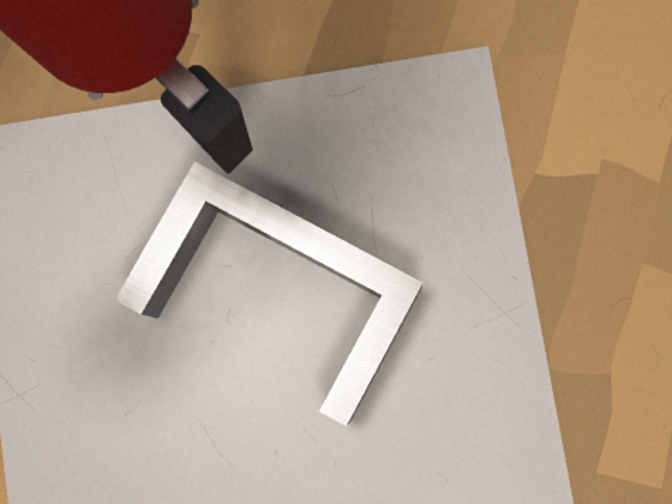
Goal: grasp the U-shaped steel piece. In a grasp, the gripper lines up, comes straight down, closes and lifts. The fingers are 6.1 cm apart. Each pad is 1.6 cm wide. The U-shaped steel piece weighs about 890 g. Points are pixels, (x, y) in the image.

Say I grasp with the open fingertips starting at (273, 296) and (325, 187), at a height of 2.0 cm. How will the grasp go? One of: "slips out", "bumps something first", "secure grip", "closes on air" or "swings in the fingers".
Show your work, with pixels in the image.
Way in: clear.
The fingers overlap it by 1.1 cm from their tips.
Width at the pads: 1.4 cm
Once gripped, the pads press on it head-on.
Weight: about 890 g
Center of mass: (285, 273), 2.0 cm horizontally from the middle of where it's gripped
The pads can hold that.
Answer: secure grip
